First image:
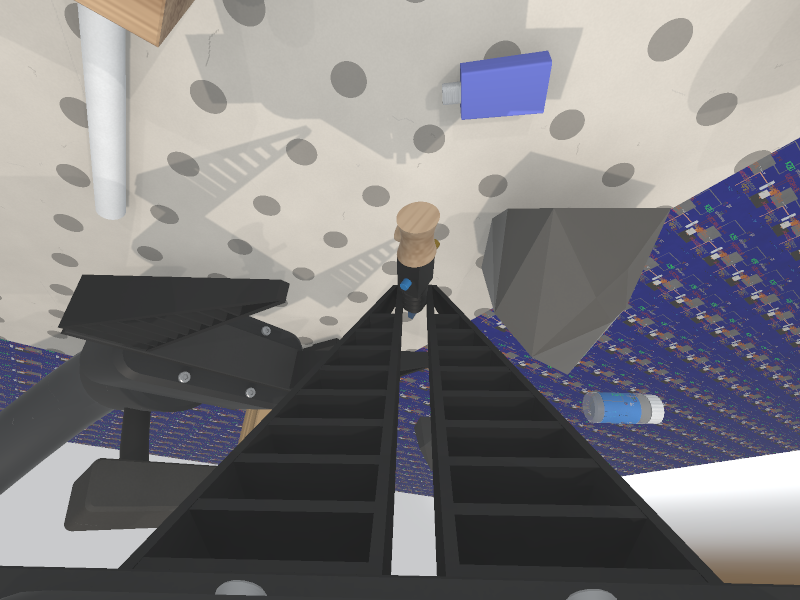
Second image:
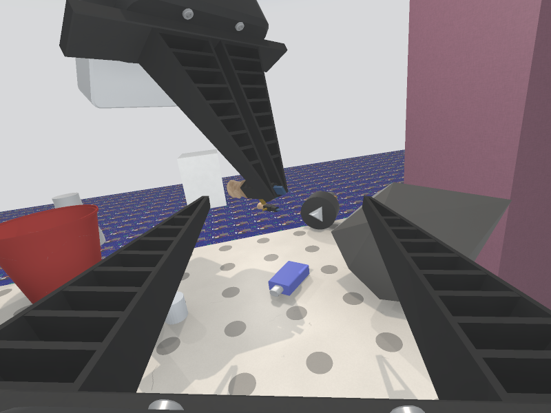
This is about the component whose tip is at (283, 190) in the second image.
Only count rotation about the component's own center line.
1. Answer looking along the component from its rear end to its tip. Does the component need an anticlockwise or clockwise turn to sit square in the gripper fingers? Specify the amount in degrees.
Anticlockwise, 29.8 degrees
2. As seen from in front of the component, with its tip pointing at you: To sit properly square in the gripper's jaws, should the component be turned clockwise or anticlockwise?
Clockwise
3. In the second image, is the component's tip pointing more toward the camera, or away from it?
Toward
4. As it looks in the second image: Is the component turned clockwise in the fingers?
No
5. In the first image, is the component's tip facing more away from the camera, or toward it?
Away
